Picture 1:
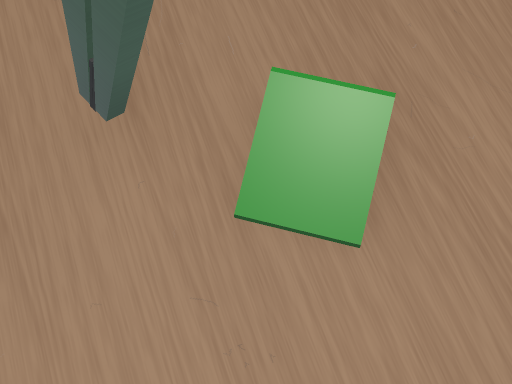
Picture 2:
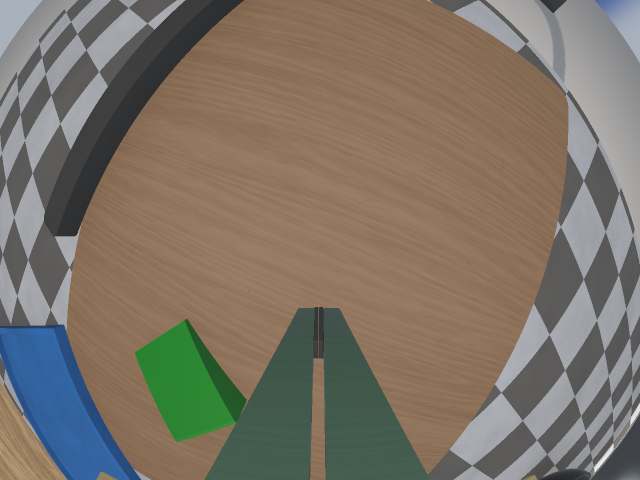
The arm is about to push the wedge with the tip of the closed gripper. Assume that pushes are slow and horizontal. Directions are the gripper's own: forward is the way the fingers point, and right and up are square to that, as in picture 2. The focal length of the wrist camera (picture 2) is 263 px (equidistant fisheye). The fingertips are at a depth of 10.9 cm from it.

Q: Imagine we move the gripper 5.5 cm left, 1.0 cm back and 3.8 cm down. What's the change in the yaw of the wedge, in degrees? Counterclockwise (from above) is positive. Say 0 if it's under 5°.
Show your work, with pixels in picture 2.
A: The push goes from [318, 314] to [207, 381].
In picture 2, it goes mostly left.
The center of mass is at [189, 392].
The push's line passes through the center of mass.
Pushing left, through the center of mass, slides it with almost no turn.
Answer: 0

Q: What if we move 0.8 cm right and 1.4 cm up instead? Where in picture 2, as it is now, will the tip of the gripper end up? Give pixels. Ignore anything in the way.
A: [337, 285]
